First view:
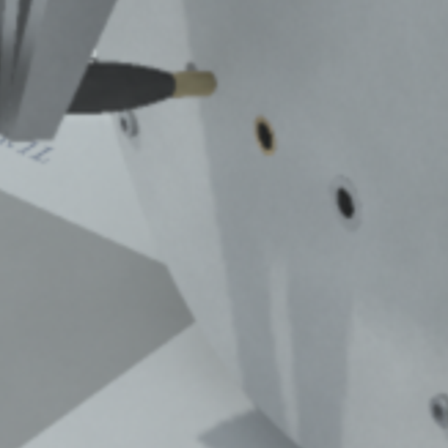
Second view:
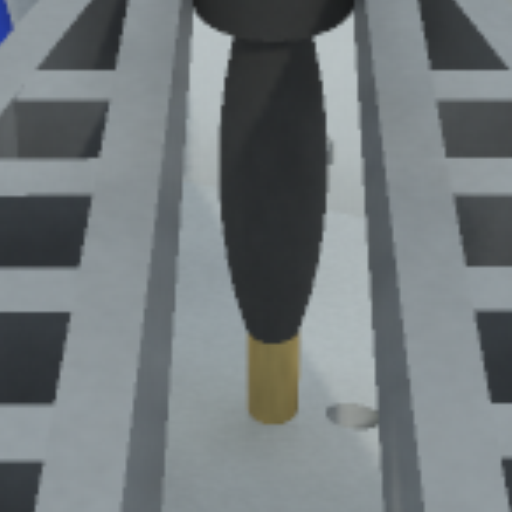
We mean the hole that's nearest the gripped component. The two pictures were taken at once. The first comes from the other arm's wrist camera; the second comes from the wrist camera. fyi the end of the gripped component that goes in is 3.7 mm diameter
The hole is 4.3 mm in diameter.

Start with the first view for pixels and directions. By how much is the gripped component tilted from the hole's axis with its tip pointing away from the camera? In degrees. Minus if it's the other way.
14

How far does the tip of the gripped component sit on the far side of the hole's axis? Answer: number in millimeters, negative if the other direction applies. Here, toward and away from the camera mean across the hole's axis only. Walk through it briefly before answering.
The first view: tip at [208, 83], hole at [192, 75]
The second view: tip at [273, 408], hole at [353, 416]
Let g be the gap along the axis, d the offset away from the first view's camera, and s the offset downward in the first view
s ≈ 1.8 mm
In the first view it looks -1.9 mm out along the axis: 0.9 g + 0.43 d = -1.9
In the second view it looks -5.9 mm across the axis (right is positive): 0.8 d - 0.6 s = -5.9
Solving: g = 0.8 mm, d = -6.0 mm
=> -6.0
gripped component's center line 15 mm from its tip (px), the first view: [126, 86]
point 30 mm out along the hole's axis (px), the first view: [9, 128]
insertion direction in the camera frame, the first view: [0.88, -0.31, 0.35]
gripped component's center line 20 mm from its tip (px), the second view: [273, 181]
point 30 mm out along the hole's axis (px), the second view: [405, 22]
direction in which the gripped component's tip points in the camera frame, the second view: [-0.01, 0.88, 0.47]
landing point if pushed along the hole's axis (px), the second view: [271, 417]
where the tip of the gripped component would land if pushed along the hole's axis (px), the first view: [213, 82]
